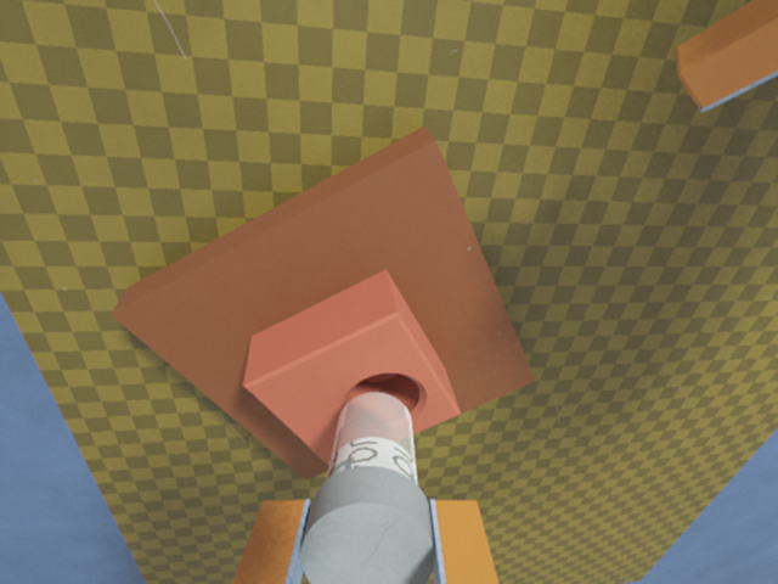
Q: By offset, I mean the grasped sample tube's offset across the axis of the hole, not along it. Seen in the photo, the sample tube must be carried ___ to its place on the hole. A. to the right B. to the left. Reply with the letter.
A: A
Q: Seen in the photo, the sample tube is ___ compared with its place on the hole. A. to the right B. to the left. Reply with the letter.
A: B
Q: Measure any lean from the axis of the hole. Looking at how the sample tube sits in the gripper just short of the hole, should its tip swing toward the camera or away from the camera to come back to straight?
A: Its tip should swing 20° toward the camera.
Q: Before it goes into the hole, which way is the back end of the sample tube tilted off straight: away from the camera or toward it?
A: The back end is tilted 20° toward the camera.
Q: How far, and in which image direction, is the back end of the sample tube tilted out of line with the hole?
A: 6° to the left
